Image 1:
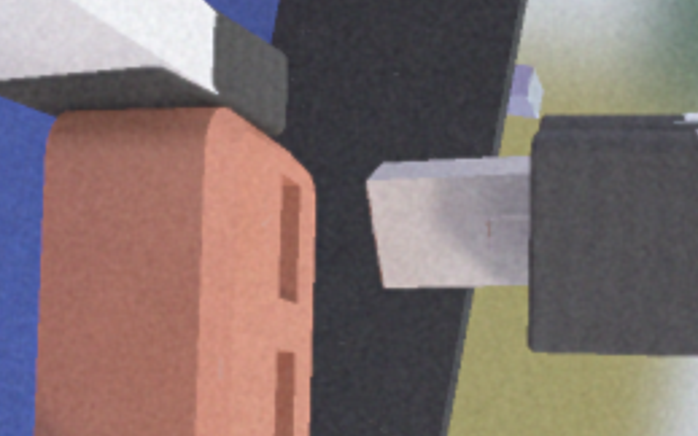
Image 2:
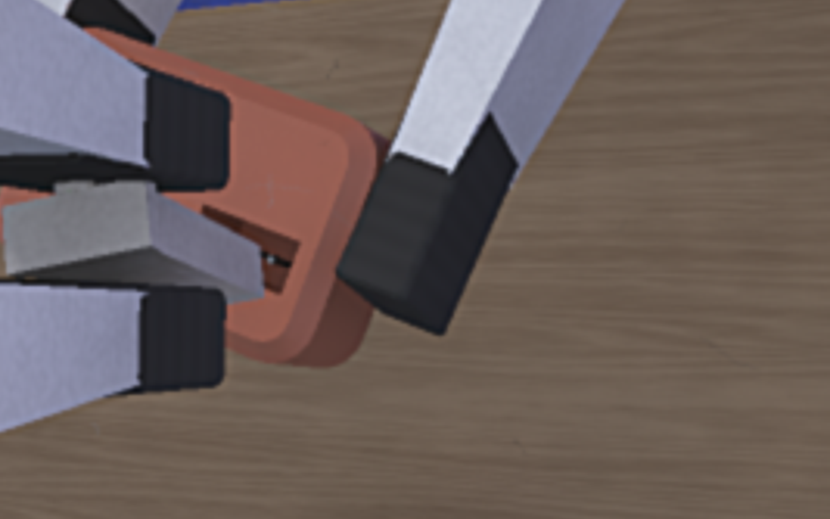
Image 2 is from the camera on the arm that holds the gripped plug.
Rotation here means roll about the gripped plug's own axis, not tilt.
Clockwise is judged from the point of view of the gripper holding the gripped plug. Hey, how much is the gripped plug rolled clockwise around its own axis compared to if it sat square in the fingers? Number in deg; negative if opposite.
-11

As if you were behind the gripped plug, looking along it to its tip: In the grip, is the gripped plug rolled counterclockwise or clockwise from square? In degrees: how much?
Counterclockwise, 11°

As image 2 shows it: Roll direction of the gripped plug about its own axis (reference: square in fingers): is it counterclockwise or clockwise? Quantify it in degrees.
Counterclockwise, 11°

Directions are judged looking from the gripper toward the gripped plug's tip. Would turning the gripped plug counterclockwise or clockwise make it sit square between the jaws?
Clockwise
